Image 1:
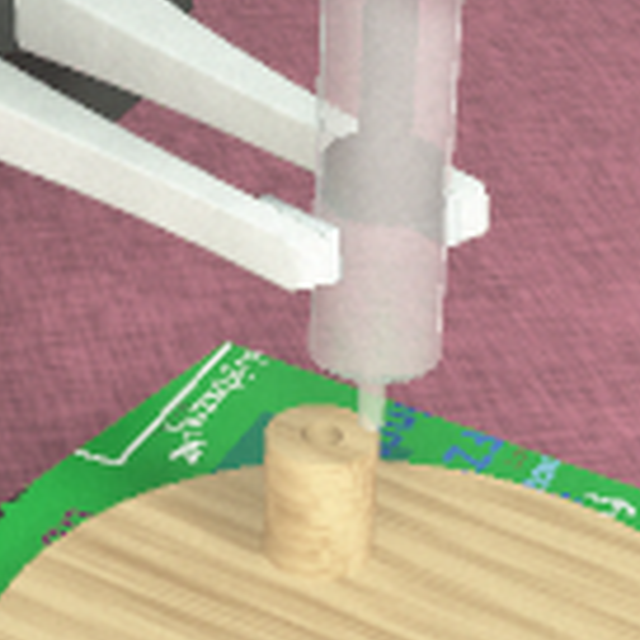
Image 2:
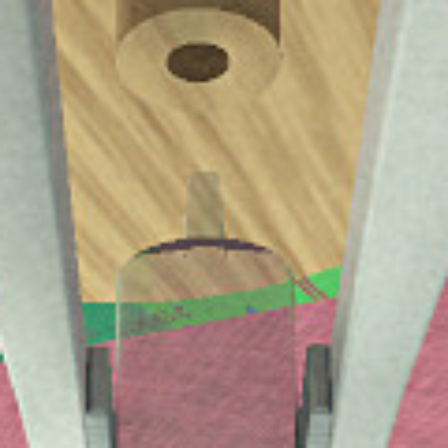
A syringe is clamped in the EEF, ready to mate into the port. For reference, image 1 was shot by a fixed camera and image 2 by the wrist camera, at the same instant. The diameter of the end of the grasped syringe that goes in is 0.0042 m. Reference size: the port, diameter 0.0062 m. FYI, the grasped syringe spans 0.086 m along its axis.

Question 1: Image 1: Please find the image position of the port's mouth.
x=322, y=434

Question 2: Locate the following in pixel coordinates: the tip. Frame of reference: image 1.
x=370, y=424

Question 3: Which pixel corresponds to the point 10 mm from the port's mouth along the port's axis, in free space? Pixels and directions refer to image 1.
x=324, y=372

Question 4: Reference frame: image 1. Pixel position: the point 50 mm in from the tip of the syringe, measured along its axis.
x=387, y=87

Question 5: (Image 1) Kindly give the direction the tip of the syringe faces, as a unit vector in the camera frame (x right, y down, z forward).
[0.01, 0.89, 0.45]

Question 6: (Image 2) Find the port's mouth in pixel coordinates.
x=198, y=62

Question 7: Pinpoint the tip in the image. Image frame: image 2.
x=203, y=180

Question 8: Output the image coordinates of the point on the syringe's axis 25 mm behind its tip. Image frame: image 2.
x=206, y=407

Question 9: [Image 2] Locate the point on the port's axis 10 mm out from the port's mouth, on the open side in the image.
x=199, y=152

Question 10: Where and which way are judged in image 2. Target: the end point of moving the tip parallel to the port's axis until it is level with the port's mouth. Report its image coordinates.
x=203, y=123

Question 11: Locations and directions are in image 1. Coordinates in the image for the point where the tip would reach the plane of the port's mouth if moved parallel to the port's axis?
x=368, y=465

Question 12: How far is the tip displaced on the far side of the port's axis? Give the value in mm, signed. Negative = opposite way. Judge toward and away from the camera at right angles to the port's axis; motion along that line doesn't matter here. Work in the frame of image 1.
-7

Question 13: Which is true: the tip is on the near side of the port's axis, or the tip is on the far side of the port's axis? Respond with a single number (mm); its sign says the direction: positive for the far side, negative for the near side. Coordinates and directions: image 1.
-7
